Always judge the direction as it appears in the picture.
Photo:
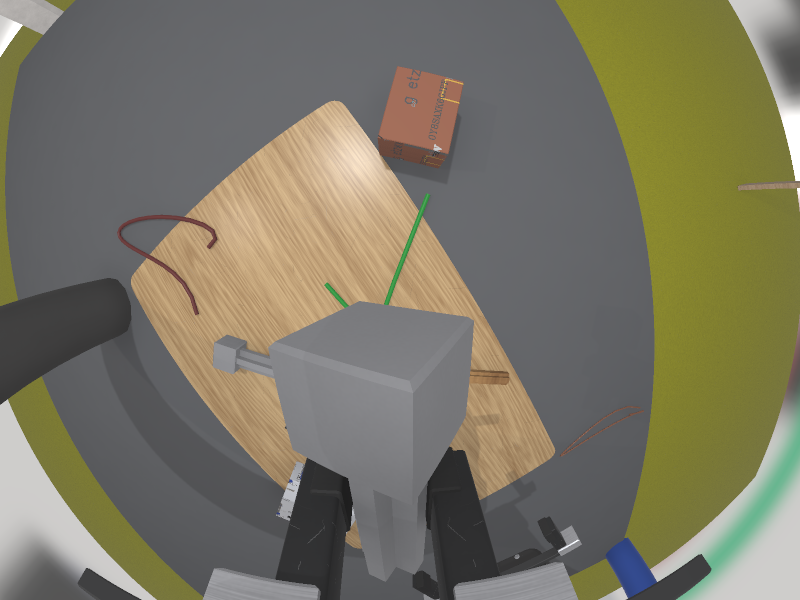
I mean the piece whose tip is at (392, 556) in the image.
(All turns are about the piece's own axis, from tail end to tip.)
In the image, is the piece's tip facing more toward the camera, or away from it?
Away
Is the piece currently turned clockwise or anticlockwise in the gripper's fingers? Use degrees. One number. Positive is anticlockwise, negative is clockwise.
-30
